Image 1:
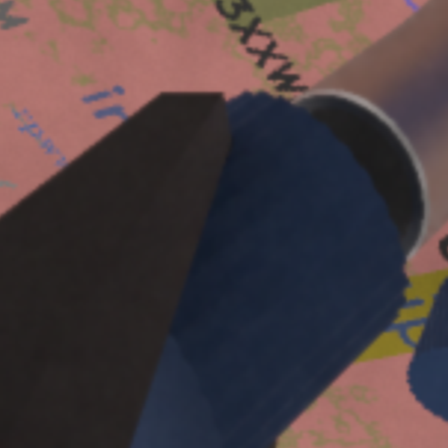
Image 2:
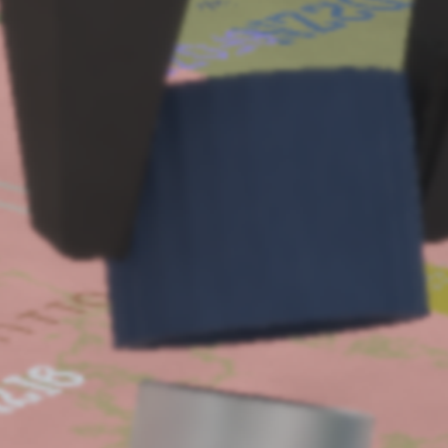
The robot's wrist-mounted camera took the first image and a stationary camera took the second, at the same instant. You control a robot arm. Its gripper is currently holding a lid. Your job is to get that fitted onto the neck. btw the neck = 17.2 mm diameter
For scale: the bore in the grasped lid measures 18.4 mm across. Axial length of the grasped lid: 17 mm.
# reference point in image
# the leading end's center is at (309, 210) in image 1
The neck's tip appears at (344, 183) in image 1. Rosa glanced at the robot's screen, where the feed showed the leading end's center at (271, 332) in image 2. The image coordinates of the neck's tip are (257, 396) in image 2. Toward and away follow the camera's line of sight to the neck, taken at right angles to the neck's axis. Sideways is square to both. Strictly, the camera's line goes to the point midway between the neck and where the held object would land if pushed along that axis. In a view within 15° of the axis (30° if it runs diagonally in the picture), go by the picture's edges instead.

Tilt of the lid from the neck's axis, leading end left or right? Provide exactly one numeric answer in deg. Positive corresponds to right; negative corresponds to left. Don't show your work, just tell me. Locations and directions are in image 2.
14
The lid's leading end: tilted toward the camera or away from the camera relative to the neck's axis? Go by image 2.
toward
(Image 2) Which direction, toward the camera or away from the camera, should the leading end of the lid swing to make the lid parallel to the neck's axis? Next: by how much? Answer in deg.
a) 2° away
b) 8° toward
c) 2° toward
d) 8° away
a
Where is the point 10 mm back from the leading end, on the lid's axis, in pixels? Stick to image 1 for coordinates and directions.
(207, 295)
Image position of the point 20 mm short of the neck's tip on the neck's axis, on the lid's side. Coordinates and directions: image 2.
(299, 119)
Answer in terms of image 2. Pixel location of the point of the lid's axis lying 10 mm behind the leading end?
(257, 193)
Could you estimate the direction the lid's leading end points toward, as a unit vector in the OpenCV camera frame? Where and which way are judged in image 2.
[0.10, 0.99, 0.01]
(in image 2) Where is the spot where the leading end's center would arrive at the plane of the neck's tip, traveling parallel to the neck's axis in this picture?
(261, 397)
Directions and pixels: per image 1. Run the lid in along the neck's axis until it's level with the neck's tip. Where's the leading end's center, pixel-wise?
(344, 180)
